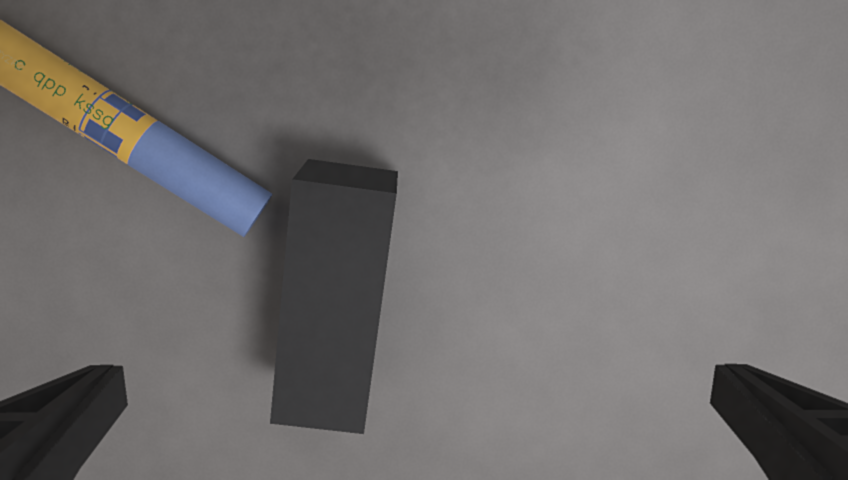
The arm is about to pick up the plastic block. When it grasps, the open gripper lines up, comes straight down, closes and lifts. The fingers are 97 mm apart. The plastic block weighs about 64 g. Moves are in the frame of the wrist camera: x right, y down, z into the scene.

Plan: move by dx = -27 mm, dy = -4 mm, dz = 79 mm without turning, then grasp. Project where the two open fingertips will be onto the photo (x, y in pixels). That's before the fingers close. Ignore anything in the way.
(152, 309) and (499, 309)

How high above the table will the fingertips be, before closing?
38 mm

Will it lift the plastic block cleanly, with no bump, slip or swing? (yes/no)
no
